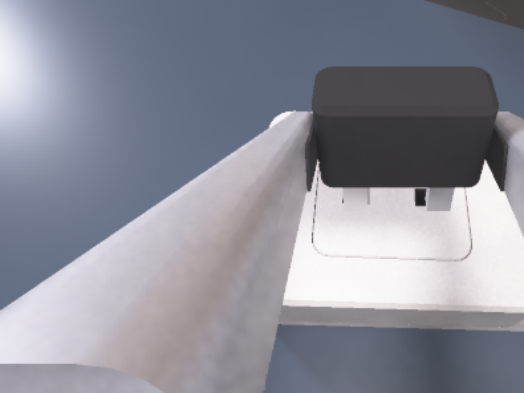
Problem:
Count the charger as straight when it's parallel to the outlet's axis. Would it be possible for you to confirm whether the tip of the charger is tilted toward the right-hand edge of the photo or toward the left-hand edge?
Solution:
It is tilted toward the right-hand edge.

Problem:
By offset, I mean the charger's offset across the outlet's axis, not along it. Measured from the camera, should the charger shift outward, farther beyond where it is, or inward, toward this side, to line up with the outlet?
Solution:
Outward

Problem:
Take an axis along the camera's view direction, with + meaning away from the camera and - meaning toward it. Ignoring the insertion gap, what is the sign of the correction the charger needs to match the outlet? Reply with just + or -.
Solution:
+

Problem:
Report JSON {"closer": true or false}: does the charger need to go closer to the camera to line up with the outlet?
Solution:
{"closer": false}

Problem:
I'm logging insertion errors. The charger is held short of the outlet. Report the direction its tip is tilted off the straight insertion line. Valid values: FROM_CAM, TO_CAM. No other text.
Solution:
TO_CAM

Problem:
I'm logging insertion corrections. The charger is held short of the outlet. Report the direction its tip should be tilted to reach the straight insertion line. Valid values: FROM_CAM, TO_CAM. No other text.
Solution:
FROM_CAM

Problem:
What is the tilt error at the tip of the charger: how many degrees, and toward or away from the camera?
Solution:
8° toward the camera
